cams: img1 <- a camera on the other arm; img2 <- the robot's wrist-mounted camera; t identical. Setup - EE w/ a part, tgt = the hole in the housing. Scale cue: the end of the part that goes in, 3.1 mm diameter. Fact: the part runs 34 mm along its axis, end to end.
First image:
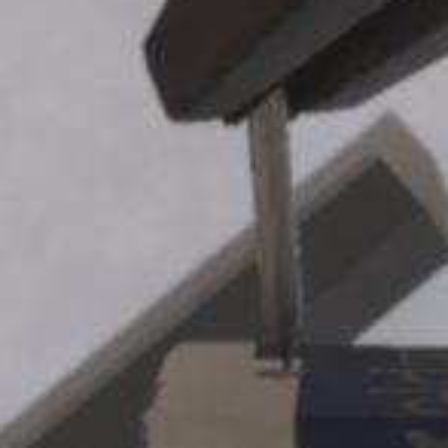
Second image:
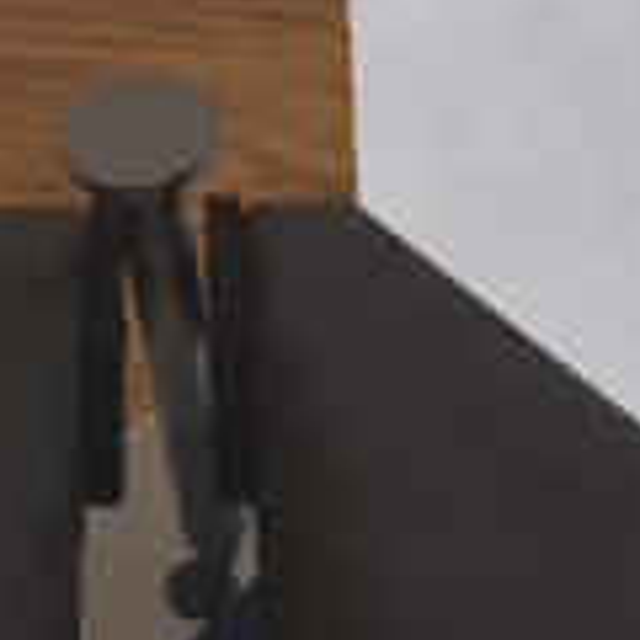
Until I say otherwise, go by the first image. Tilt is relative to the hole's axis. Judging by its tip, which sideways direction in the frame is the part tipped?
Right
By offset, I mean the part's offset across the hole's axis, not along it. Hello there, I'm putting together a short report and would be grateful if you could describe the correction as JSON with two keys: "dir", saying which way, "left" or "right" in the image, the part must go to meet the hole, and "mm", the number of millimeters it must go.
{"dir": "left", "mm": 0.6}
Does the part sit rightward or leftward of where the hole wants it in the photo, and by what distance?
Rightward, 0.6 mm
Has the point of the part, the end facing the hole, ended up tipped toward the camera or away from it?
Away from it
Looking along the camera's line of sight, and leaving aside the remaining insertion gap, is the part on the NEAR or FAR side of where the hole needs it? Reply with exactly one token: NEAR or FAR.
FAR
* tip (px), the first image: (287, 368)
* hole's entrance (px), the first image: (278, 373)
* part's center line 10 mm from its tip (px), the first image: (276, 240)
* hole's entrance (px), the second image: (201, 589)
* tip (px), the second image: (224, 581)
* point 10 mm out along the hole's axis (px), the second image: (200, 466)
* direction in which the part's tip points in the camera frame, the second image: [0.12, 0.70, 0.70]
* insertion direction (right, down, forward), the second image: [0.00, 0.71, 0.71]
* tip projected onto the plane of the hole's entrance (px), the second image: (224, 583)
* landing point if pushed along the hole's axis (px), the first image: (287, 371)
